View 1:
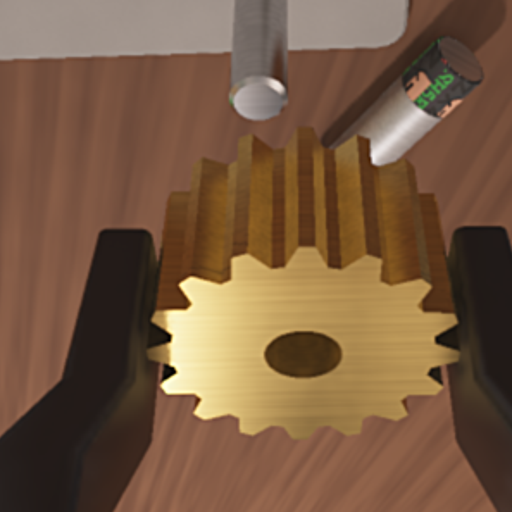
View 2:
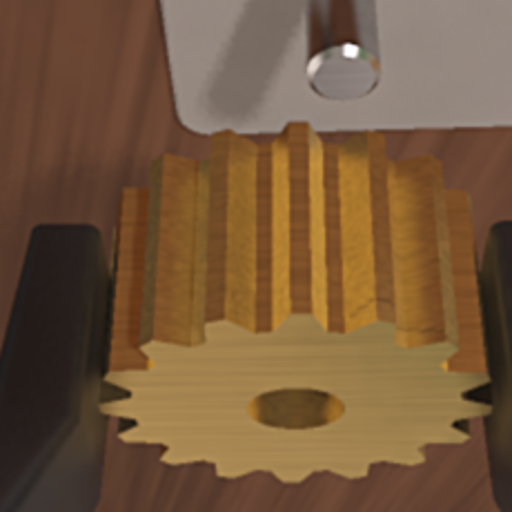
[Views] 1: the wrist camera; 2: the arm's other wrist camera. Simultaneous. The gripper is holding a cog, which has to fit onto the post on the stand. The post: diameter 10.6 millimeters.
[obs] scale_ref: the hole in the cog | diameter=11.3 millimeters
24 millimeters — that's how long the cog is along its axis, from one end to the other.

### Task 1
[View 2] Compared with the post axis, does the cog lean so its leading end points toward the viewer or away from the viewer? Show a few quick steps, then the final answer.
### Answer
If it were straight, the cog would be seen about 51° from end-on
It's seen about 57° from end-on
Its back end leans 57 - 51 = 6° away from the viewer, so its leading end points toward the viewer
Answer: Toward

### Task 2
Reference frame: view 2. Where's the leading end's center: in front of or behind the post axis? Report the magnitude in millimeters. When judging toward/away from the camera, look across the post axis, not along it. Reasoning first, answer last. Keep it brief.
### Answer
View 2: leading end at [293, 233], post at [344, 78]
View 1: leading end at [301, 235], post at [258, 102]
Let g be the gap along the axis, d the offset away from view 2's camera, and s the offset to the right in view 2
s ≈ -7.4 mm
In view 2 it looks 18.7 mm out along the axis: 0.69 g + 0.72 d + 0.02 s = 18.7
In view 1 it looks 21.1 mm out along the axis: 0.68 g - 0.73 d + 0.07 s = 21.1
Solving: g = 29.5 mm, d = -2.1 mm
Answer: In front, 2.1 mm
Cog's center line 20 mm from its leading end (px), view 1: [302, 333]
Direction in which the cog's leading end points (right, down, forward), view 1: [0.01, -0.72, 0.69]
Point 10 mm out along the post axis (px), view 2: [346, 129]
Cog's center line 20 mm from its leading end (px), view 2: [295, 377]
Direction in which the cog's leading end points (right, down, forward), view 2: [0.00, -0.84, 0.54]
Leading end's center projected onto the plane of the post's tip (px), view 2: [291, 69]
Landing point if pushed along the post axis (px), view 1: [299, 109]
